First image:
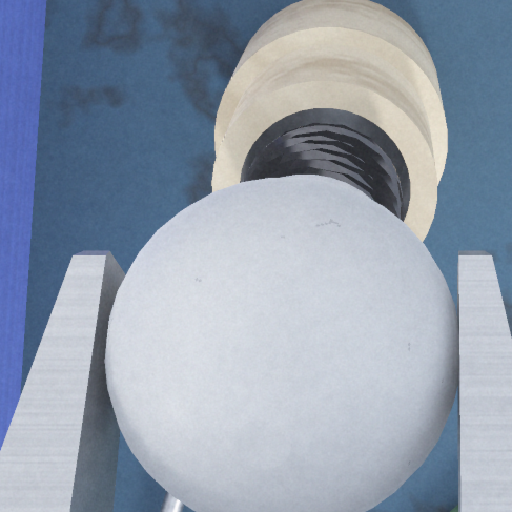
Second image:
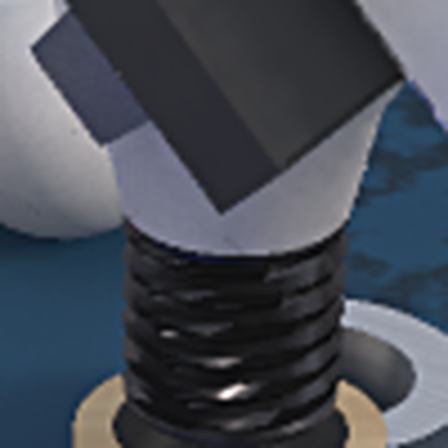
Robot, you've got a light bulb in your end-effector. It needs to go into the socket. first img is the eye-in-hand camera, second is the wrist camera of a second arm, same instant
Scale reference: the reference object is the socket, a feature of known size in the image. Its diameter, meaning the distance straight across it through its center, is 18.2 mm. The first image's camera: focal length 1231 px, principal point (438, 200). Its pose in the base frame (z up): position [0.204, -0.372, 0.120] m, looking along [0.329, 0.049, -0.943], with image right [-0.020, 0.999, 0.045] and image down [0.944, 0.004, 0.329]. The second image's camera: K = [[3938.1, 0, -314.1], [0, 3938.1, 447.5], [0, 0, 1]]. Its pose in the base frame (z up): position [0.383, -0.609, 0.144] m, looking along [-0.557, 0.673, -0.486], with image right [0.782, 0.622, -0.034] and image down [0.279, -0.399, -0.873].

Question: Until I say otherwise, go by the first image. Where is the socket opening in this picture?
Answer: (325, 190)
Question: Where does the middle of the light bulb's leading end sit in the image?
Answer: (324, 197)
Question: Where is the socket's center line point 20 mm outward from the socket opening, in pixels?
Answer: (316, 261)
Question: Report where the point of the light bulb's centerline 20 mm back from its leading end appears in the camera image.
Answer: (305, 275)
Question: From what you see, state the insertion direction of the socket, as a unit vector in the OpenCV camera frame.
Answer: [-0.05, -0.33, 0.94]
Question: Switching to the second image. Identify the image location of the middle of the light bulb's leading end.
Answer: (230, 395)
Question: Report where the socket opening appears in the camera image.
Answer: (230, 427)
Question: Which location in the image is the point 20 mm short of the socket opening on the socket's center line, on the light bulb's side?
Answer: (239, 193)
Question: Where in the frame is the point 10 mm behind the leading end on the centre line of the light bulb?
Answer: (233, 282)
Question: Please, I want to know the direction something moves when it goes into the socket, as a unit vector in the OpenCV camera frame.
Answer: [0.03, 0.87, 0.49]
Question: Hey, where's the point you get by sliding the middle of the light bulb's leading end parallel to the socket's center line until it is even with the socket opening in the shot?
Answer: (229, 427)
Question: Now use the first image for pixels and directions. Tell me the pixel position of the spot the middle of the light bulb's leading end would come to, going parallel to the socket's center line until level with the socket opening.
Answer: (325, 189)
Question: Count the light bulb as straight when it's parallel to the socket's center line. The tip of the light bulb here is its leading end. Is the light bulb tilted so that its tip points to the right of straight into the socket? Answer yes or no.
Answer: yes
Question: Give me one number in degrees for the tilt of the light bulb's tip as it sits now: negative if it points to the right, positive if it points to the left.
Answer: -2°
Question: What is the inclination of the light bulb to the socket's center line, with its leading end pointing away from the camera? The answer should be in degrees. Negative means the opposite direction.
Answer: -1
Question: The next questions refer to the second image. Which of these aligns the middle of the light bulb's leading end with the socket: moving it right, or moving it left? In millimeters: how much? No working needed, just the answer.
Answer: Right, 0.1 mm
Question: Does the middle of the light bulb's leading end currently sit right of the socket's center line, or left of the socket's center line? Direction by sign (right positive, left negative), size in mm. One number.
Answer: -0.1
